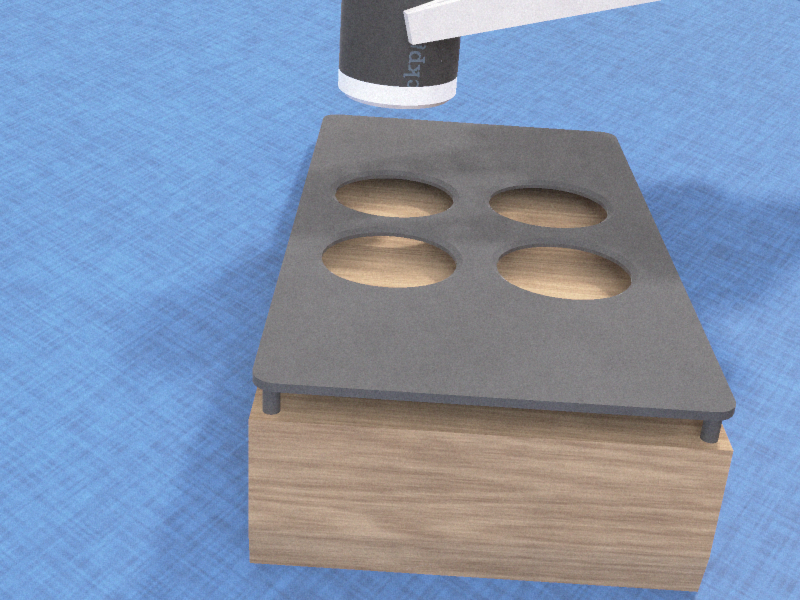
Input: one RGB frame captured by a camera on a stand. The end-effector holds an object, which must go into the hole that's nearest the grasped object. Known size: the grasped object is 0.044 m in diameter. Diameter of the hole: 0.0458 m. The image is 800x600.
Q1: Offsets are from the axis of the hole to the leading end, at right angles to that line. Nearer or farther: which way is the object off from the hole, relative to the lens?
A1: Farther
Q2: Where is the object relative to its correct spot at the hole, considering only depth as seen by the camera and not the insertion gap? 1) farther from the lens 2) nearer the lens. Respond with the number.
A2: 1
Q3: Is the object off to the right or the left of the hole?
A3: It's off to the left.
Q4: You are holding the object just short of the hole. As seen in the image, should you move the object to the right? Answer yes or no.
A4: Yes
